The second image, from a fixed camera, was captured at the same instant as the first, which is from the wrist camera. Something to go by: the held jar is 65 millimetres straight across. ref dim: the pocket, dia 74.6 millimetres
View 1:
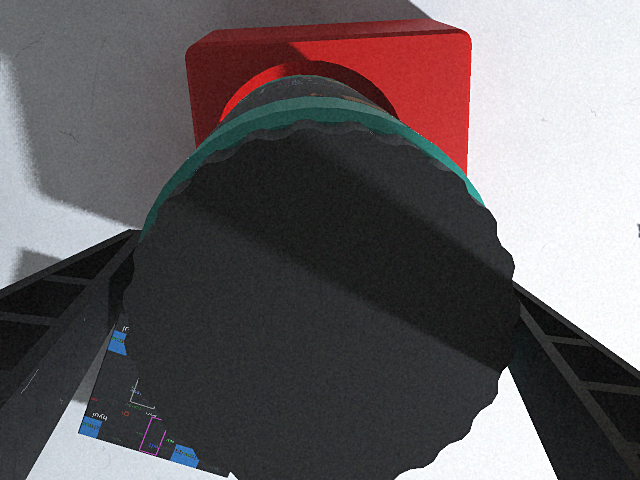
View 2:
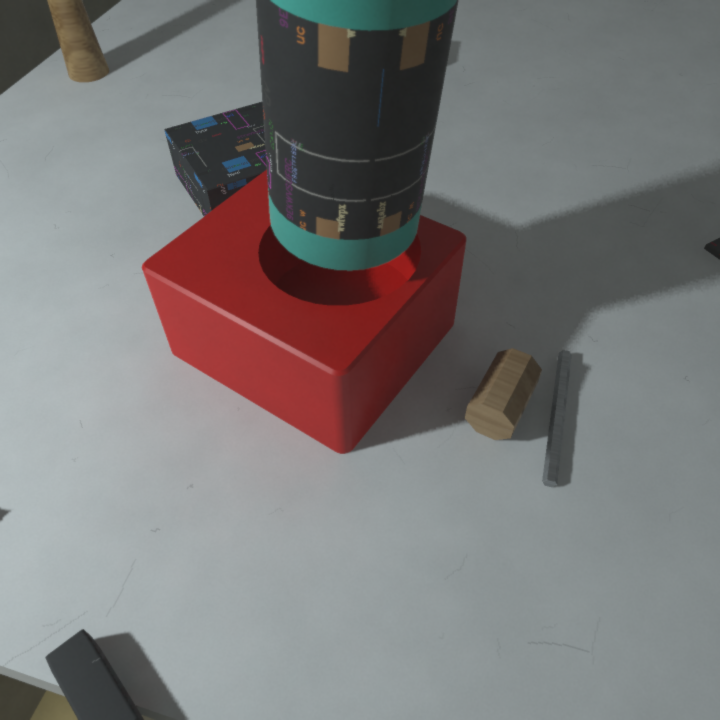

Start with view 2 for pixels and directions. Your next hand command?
Swing the held jar's back end 4° to the left and 4° away from the viewer, pivoting on its leading end. Then guide it straight in.
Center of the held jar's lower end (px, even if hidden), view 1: [304, 167]
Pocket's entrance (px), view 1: [309, 160]
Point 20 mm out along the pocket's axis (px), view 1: [310, 175]
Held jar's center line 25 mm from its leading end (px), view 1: [306, 181]
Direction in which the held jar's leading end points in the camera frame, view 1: [-0.04, -0.29, 0.96]
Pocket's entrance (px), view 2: [339, 247]
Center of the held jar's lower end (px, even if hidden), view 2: [344, 219]
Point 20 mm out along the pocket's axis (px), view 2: [338, 212]
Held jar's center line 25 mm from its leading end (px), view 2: [347, 173]
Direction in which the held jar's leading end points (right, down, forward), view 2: [-0.08, 0.58, 0.81]
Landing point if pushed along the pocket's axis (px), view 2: [345, 246]
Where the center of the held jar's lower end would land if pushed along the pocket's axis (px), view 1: [304, 156]

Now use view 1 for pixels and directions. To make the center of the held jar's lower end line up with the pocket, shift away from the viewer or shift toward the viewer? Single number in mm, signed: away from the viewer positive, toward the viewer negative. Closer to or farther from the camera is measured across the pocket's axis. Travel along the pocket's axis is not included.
1.7

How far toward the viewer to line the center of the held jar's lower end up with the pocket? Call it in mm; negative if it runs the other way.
-1.7
